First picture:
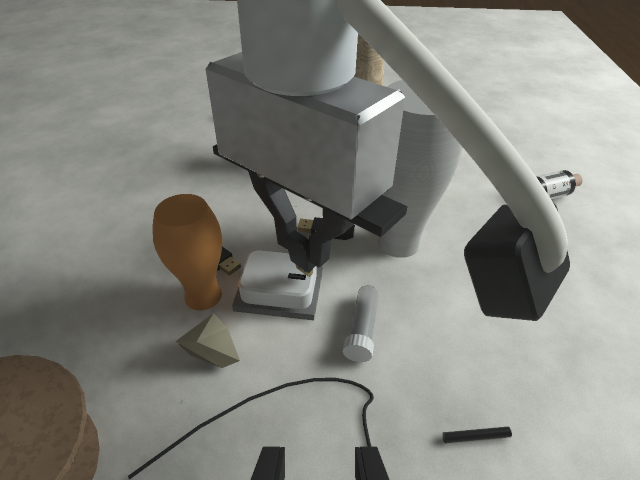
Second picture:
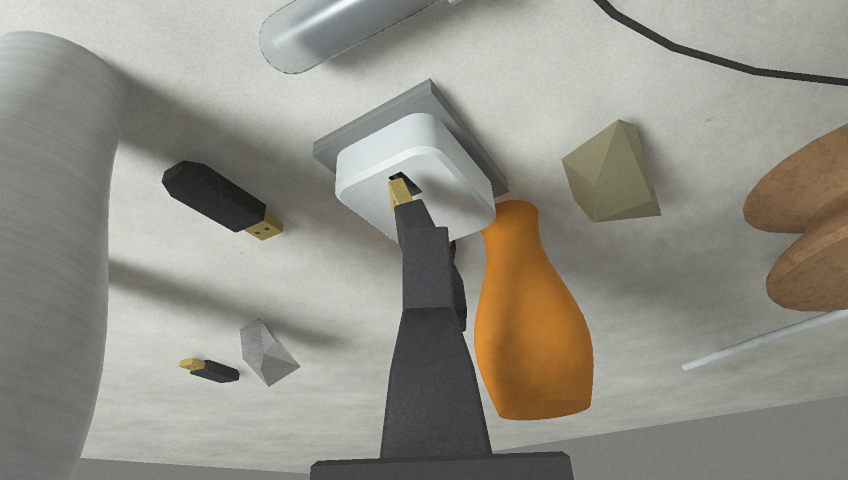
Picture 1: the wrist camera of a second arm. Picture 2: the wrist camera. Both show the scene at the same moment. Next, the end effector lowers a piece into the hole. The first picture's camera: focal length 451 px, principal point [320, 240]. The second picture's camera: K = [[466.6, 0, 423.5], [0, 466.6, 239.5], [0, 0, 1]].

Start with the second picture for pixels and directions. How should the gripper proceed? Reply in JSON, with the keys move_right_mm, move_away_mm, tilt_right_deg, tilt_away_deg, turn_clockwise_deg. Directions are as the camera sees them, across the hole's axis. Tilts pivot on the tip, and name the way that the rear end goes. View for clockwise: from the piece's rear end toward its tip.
{"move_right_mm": 2.9, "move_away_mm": 5.0, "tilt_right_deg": -16, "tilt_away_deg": 9, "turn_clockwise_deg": -31}
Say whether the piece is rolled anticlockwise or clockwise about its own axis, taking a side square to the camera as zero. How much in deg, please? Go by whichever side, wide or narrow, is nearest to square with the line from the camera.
Clockwise, 13 degrees
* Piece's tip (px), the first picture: [304, 270]
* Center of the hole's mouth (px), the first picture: [296, 276]
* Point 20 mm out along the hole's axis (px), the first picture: [296, 256]
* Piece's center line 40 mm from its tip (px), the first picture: [299, 242]
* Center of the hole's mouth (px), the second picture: [405, 184]
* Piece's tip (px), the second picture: [396, 193]
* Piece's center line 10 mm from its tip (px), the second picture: [407, 216]
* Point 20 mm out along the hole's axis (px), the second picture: [408, 237]
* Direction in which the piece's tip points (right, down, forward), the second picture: [-0.33, -0.71, 0.62]
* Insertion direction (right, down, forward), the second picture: [-0.06, -0.84, 0.53]
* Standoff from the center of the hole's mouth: 7.4 mm
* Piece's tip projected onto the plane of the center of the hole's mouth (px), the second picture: [396, 174]
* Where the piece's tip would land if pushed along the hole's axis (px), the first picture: [304, 277]
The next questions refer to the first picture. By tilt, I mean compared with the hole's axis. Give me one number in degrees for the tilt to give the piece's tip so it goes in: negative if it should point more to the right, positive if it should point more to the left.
+5°
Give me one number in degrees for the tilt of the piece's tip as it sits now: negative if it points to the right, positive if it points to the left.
-5°
